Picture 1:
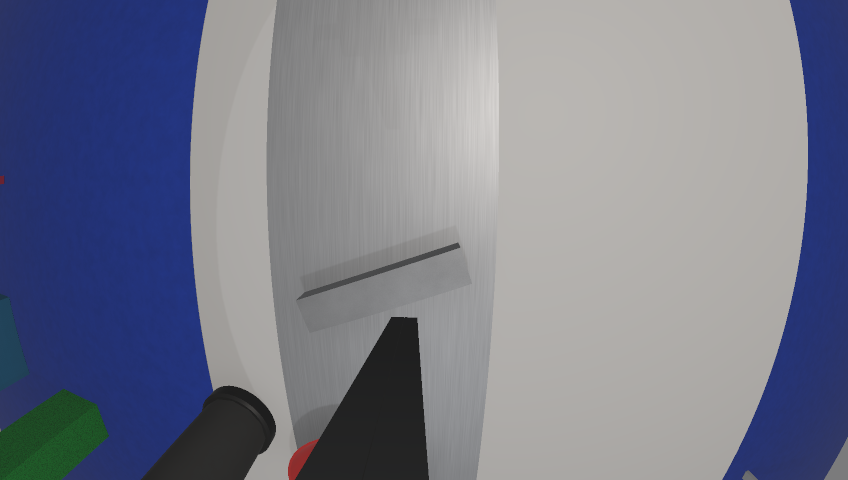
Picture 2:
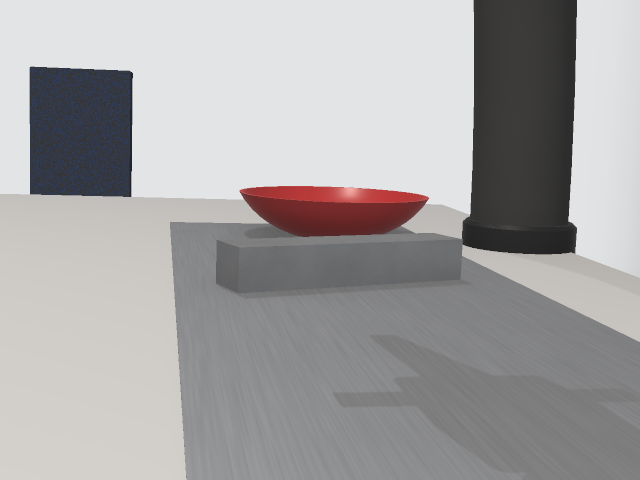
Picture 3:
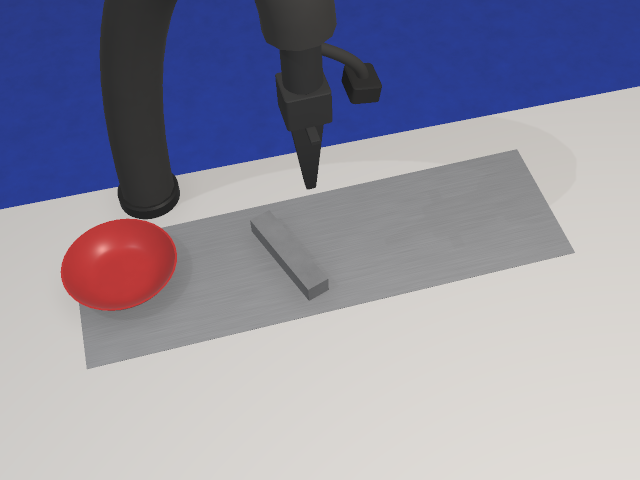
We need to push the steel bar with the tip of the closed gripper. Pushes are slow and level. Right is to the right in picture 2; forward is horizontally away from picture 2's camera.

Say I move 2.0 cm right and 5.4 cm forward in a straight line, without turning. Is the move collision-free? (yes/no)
yes
